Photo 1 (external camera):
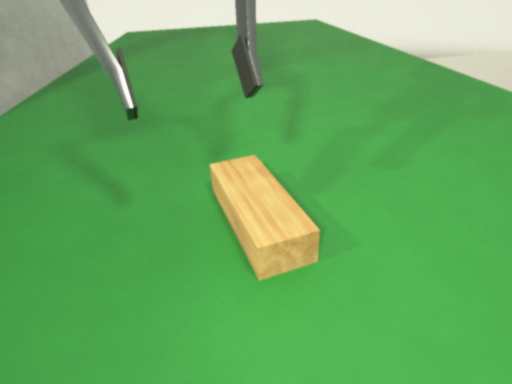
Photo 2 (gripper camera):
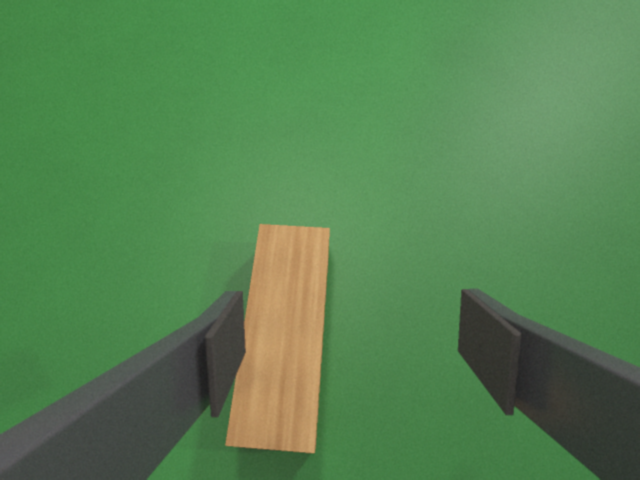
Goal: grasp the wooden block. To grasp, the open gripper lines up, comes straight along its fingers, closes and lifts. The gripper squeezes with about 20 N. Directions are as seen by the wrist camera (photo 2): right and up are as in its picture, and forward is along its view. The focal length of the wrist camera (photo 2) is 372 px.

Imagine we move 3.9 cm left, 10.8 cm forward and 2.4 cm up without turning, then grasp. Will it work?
Yes

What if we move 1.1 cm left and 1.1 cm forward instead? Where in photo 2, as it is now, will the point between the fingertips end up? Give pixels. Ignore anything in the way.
(321, 315)

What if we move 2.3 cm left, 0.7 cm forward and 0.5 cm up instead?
(290, 305)

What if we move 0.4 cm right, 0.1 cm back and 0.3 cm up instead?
(362, 314)

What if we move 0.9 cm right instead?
(374, 321)

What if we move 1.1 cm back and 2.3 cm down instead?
(354, 398)

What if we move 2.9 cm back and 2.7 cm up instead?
(359, 248)

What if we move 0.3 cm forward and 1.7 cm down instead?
(350, 364)

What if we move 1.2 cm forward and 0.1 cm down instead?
(349, 317)
